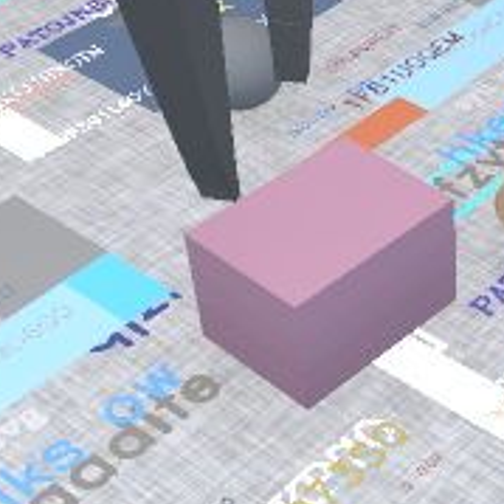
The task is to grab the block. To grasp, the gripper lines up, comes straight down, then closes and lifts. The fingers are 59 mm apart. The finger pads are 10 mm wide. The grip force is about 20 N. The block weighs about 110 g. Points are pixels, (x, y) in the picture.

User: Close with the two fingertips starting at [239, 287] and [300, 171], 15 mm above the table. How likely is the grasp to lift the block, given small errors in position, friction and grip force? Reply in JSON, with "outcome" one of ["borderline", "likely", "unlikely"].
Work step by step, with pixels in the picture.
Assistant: Way in: a finger hits the block at [211, 221].
Answer: {"outcome": "unlikely"}
